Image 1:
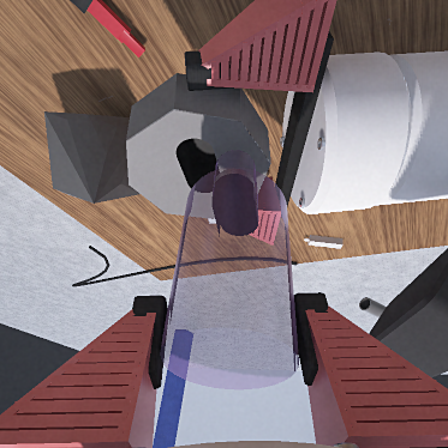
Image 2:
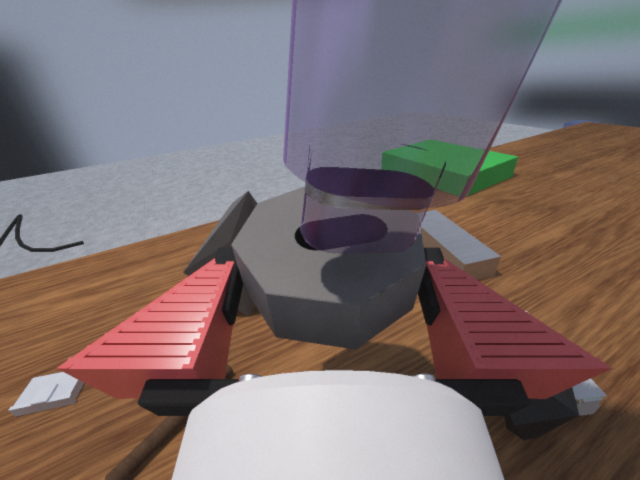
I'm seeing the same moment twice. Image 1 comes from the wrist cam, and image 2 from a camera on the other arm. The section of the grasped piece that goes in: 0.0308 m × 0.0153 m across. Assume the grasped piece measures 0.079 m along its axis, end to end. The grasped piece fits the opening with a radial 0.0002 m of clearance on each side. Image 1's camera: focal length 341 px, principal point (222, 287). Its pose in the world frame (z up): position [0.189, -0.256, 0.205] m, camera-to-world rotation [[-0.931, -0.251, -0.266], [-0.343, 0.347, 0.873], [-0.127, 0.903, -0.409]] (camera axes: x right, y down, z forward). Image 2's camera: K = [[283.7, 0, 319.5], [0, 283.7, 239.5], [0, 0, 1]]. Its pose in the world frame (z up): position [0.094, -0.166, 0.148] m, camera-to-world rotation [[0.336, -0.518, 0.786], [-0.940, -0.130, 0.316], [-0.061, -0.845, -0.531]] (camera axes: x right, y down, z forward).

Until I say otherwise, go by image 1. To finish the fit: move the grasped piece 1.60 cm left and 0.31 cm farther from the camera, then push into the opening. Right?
No. Swing the grasped piece's back end 4° right and 9° farther from the camera, pivoting on its tip. Then make that move, and slide it straight in.

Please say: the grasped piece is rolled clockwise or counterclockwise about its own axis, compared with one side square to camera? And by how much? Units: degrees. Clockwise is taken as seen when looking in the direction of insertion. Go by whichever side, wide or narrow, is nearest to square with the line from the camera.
10° counterclockwise

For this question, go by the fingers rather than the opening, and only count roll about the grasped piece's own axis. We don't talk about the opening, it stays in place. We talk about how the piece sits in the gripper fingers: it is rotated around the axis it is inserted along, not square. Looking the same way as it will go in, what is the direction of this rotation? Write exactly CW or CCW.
CCW

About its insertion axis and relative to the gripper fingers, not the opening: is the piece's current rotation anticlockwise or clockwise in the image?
anticlockwise
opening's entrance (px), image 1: (200, 168)
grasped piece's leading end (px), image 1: (238, 182)
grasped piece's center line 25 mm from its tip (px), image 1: (235, 225)
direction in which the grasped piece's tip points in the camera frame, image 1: [0.06, -0.81, 0.58]
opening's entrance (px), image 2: (341, 231)
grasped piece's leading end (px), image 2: (357, 235)
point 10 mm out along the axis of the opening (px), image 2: (342, 205)
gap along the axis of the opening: 1.07 cm
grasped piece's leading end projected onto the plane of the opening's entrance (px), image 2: (355, 264)
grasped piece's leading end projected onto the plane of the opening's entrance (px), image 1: (237, 163)

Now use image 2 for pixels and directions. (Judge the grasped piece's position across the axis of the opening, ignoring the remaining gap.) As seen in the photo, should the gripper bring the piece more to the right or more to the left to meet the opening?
It should bring it more to the left.
